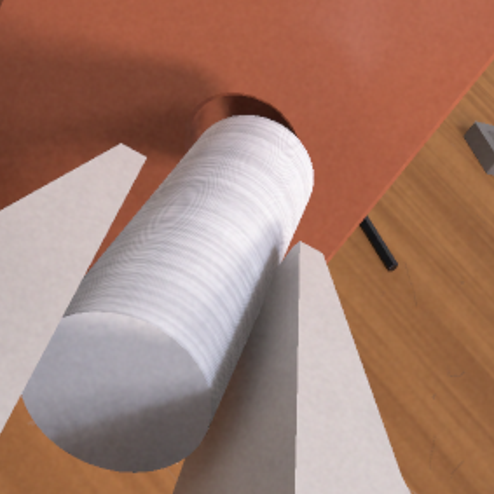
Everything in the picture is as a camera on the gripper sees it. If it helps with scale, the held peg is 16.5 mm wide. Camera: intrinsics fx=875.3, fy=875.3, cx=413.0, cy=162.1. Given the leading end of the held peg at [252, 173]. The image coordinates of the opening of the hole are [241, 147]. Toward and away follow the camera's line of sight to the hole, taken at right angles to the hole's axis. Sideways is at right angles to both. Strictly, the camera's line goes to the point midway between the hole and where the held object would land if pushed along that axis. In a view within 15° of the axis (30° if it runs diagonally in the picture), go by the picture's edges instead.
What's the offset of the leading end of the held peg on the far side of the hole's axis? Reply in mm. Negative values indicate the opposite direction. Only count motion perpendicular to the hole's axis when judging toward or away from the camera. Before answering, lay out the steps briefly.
Tip at [252, 173], hole at [241, 147]
Gap along the axis ≈ 16.5 mm
Pushed straight in, it lands at [284, 119]
Its miss has a component of 46.0 px nearer to the camera
Scale that way ≈ 5.63 px/mm
Offset = 46.0 / 5.63 = 8.2 mm
Answer: -8.2
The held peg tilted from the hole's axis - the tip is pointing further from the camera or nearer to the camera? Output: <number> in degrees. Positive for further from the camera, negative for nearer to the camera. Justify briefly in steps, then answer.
If it were straight, the held peg would be seen about 35° from end-on
It's seen about 28° from end-on
Its rear end leans 35 - 28 = 7° nearer to the camera, so its tip points further from the camera
Answer: 7
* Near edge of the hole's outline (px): [266, 106]
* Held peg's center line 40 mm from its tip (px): [143, 350]
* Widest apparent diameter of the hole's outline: 112 px
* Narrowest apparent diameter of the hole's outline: 92 px
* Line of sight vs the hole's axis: 34 degrees
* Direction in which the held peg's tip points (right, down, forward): [0.08, -0.39, 0.92]
